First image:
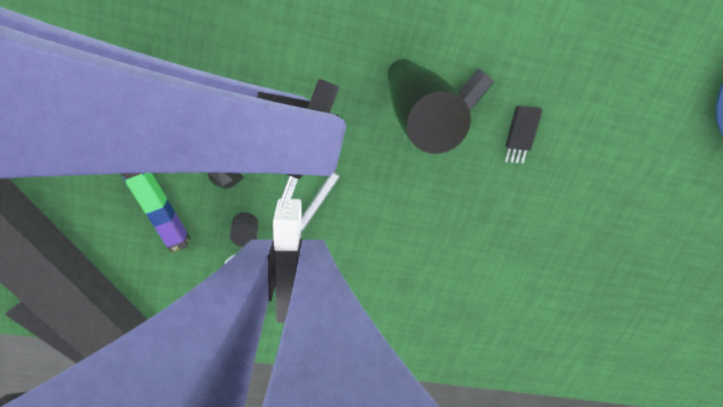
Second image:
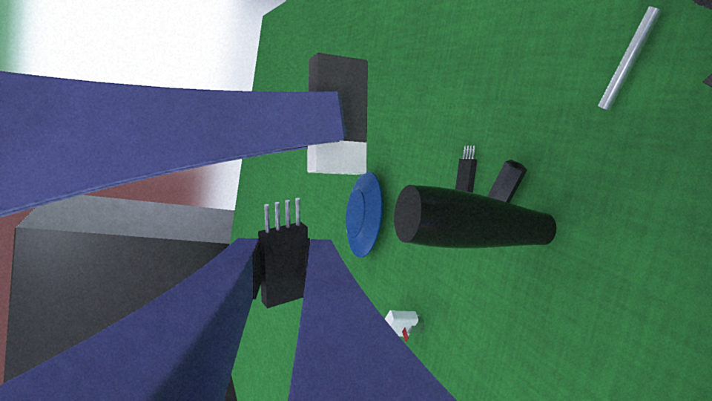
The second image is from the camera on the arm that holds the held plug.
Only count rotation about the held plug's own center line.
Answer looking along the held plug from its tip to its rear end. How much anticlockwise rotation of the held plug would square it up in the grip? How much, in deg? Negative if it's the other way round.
-30
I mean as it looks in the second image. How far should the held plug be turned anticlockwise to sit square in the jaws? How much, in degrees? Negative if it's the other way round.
-30
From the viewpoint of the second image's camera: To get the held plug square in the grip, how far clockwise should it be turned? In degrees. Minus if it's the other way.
30
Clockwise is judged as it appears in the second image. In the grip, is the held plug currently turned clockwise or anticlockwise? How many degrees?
anticlockwise, 30 deg
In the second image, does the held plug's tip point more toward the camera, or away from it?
toward
